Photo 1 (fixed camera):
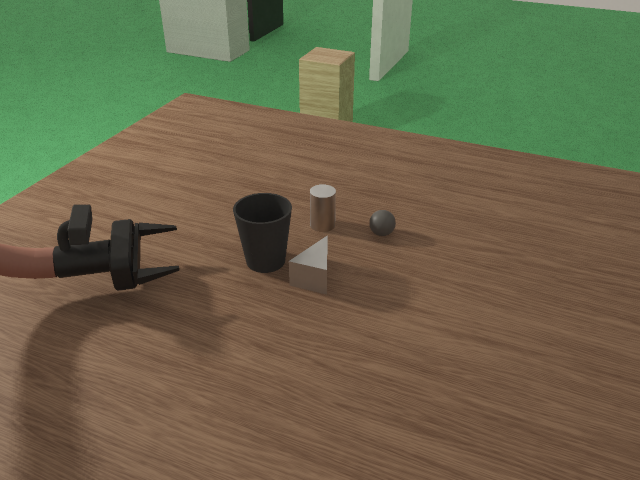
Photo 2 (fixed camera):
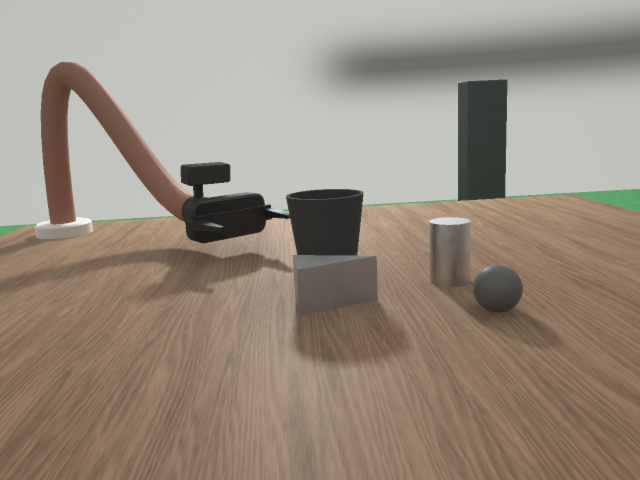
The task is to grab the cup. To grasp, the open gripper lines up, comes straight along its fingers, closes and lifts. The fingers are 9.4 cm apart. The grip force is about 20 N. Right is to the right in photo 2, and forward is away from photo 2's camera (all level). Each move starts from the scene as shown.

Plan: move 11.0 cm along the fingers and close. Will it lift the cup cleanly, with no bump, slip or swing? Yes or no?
Yes

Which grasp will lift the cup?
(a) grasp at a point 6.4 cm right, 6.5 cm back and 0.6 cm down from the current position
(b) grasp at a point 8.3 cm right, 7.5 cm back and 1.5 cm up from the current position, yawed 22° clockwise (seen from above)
(b)

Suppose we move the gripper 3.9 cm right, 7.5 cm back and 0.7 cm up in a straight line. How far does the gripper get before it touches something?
All the way
